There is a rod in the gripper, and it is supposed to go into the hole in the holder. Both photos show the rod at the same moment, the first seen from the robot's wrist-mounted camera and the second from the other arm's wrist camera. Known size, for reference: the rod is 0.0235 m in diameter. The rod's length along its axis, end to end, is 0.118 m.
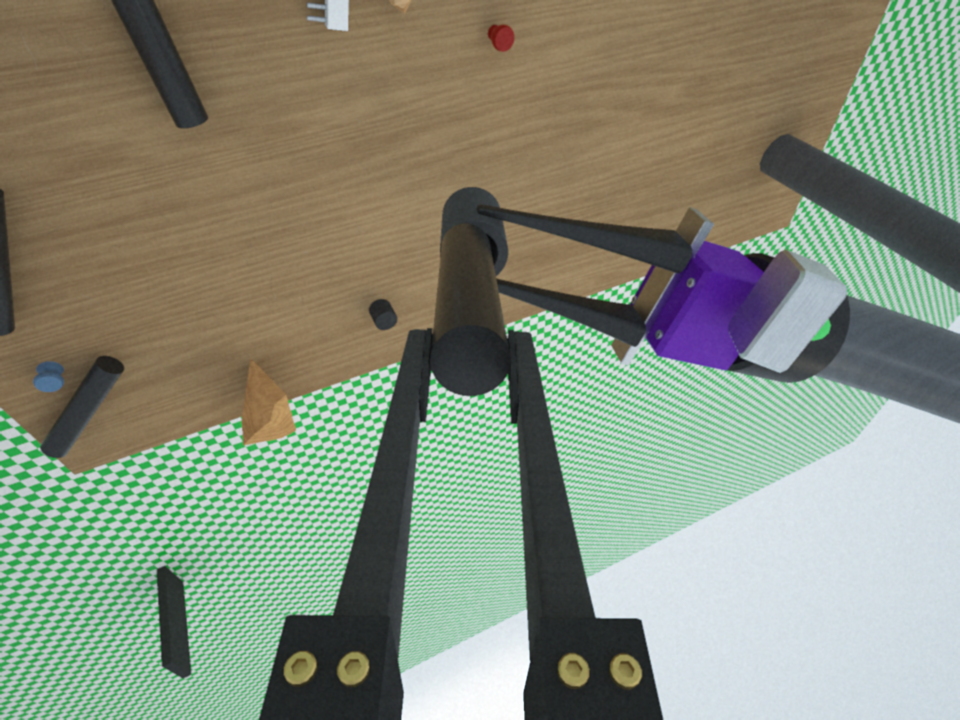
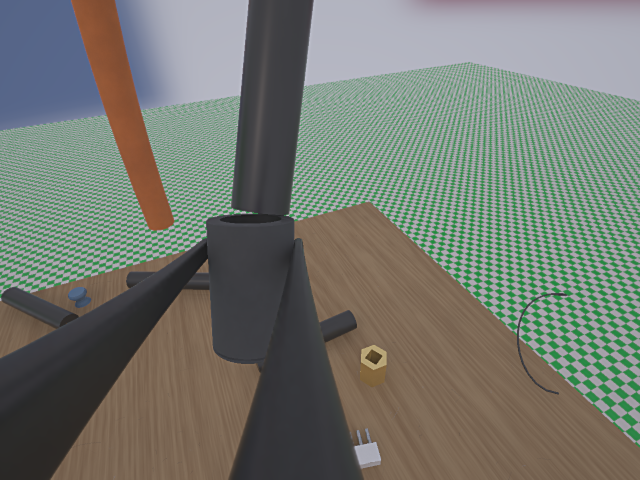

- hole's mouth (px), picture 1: [474, 253]
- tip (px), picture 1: [465, 247]
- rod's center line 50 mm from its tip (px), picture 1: [467, 282]
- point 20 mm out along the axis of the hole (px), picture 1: [475, 271]
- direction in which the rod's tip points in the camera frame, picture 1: [-0.04, -0.46, 0.88]
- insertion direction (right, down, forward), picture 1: [-0.03, -0.57, 0.82]
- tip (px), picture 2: [260, 210]
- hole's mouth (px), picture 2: [251, 218]
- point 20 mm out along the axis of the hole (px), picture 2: [249, 166]
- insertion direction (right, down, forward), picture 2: [-0.01, 0.98, 0.20]
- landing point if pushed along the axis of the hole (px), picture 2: [260, 217]
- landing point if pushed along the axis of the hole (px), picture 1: [465, 245]
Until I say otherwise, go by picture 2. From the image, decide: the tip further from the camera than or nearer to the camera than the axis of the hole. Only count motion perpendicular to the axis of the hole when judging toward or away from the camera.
further
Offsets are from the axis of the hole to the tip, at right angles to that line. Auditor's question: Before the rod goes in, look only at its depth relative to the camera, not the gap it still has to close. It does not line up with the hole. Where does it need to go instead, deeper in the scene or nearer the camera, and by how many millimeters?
Nearer the camera, 4.7 mm
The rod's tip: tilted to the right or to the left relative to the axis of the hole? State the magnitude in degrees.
left, 7°
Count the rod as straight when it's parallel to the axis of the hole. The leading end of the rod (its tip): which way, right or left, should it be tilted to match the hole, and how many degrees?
Right, 7°
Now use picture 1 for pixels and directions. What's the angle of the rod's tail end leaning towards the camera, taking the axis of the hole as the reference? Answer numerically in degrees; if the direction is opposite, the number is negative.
7
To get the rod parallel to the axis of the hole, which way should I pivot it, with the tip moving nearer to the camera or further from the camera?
nearer
